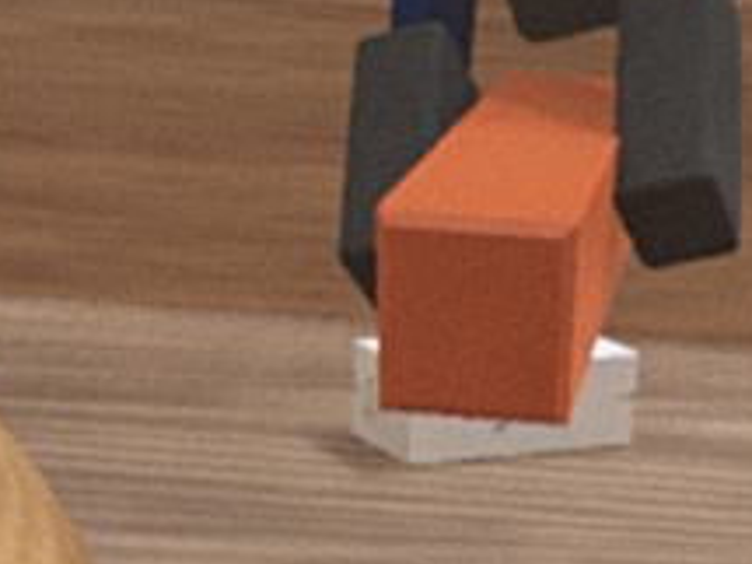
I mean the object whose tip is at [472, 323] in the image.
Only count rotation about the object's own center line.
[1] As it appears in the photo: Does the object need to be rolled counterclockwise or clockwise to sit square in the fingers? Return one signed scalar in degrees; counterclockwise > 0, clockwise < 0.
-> 16
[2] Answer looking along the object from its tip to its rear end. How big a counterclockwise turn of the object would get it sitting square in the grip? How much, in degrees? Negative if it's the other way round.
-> 16
